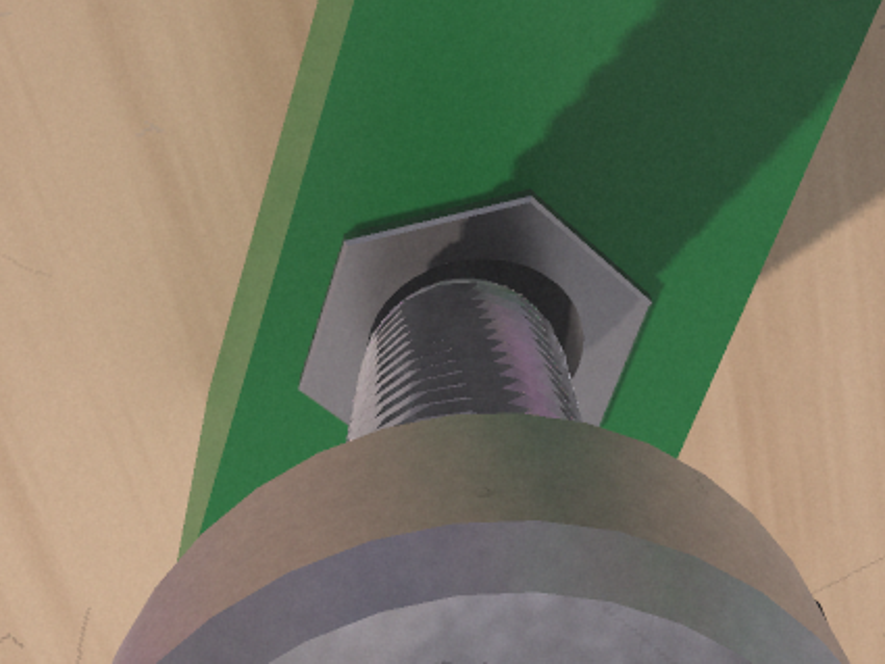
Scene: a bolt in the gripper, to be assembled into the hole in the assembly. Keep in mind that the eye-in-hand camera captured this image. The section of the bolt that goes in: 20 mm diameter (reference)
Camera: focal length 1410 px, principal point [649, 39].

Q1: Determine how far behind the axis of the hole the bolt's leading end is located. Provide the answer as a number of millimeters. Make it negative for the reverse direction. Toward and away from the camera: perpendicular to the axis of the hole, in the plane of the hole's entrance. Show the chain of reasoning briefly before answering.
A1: Tip at [463, 373], hole at [476, 348]
Gap along the axis ≈ 3.5 mm
Pushed straight in, it lands at [462, 350]
Its miss has a component of 0.9 px away from the viewer
Scale that way ≈ 8.02 px/mm
Offset = 0.9 / 8.02 = 0.1 mm
So: 0.1

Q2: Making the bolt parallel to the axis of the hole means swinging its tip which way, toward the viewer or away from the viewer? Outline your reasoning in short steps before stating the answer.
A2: If it were straight, the bolt would be seen about 39° from end-on
It's seen about 17° from end-on
Its tail end leans 39 - 17 = 22° toward the viewer, so its tip points away from the viewer
So: toward

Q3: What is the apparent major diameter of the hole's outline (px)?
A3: 217

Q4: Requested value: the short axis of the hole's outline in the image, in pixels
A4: 172

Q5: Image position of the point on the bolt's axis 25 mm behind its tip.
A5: [467, 465]

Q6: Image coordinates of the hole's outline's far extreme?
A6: [482, 431]

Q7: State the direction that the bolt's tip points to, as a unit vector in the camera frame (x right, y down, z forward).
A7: [-0.14, -0.06, 0.99]

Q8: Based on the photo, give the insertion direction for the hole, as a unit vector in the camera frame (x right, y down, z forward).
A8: [-0.16, -0.43, 0.89]

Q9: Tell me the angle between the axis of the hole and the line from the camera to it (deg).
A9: 38

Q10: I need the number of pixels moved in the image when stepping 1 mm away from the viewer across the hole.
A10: 8.0
